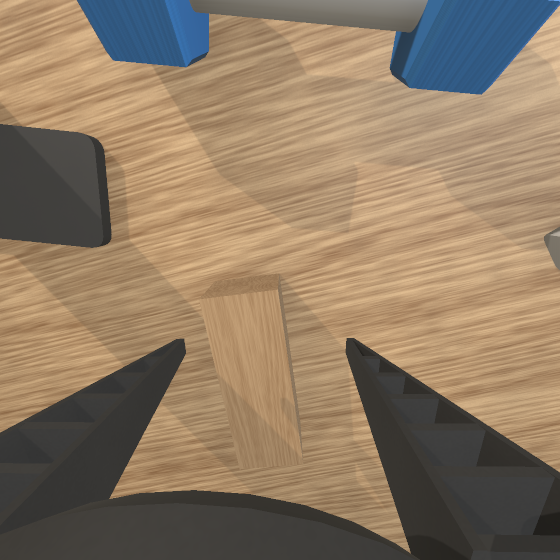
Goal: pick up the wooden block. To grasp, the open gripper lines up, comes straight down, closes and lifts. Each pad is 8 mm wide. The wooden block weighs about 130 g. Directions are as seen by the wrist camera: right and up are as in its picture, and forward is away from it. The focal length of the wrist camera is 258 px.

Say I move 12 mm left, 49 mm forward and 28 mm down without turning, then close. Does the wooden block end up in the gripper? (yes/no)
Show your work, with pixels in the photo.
Open fingertips: [194, 370] and [308, 370]
Their height above the table: 30 mm
Way in: clear.
The fingers overlap it by 6 mm from their tips.
Width at the pads: 47 mm
Once gripped, the pads press on it about 5° from head-on.
Weight: about 130 g
Center of mass: [259, 372], 11 mm horizontally from the middle of where it's gripped
The pads can hold that.
Answer: yes
